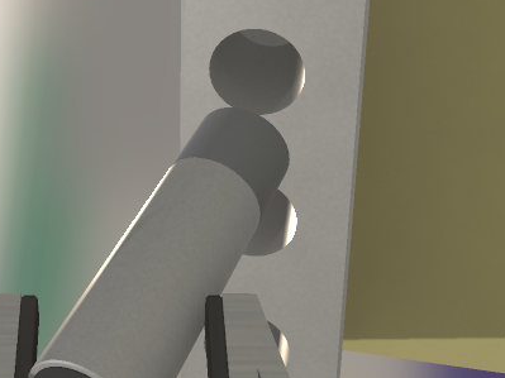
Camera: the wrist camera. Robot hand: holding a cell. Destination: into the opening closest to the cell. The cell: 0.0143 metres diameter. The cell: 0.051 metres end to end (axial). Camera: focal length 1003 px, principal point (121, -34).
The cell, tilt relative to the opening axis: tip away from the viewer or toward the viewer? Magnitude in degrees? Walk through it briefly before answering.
Tip at (244, 146)
30 mm back along its center line: (158, 286)
If it were straight, that would be at (216, 272)
The difference has a component of 34.5 px away from the viewer
At about 6.61 px/mm, that's 34.5 / 6.61 = 5.2 mm
Its back end leans asin(5.2 / 30) = 10° that way, so its tip points toward the viewer
=> toward, 10 degrees
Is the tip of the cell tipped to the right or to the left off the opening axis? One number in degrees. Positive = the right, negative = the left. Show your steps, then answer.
Tip at (244, 146)
30 mm back along its center line: (158, 286)
If it were straight, that would be at (216, 272)
The difference has a component of 54.5 px to the left
At about 8.22 px/mm, that's 54.5 / 8.22 = 6.6 mm
Its back end leans asin(6.6 / 30) = 13° that way, so its tip points to the right
=> 13
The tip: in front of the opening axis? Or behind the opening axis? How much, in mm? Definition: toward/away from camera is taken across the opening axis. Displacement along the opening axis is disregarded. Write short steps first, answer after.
Tip at (244, 146), opening at (256, 72)
Gap along the axis ≈ 25.3 mm
Pushed straight in, it lands at (260, 71)
Its miss has a component of 2.2 px toward the viewer
Scale that way ≈ 5.23 px/mm
Offset = 2.2 / 5.23 = 0.4 mm
=> in front, 0.4 mm
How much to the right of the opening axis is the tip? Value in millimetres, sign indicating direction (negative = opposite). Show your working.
Tip at (244, 146), opening at (256, 72)
Gap along the axis ≈ 25.3 mm
Pushed straight in, it lands at (260, 71)
Its miss has a component of 3.4 px to the right
Scale that way ≈ 5.92 px/mm
Offset = 3.4 / 5.92 = 0.6 mm
=> 0.6
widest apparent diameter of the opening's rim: 96 px
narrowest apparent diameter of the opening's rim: 85 px
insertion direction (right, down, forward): [0.22, -0.35, 0.91]
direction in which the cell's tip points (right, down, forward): [0.45, -0.44, 0.77]
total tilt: 16 degrees
